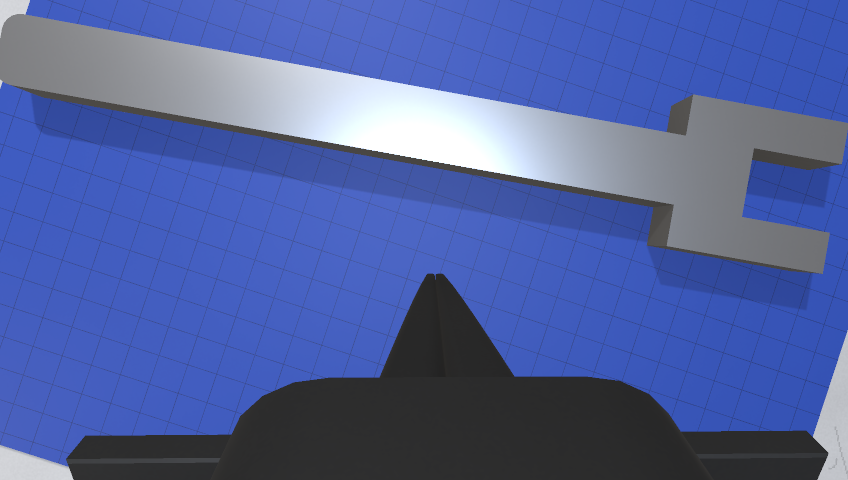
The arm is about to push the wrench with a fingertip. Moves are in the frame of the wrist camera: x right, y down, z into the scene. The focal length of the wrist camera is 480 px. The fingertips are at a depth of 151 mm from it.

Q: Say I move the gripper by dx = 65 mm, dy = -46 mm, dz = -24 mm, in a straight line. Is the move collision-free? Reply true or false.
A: true
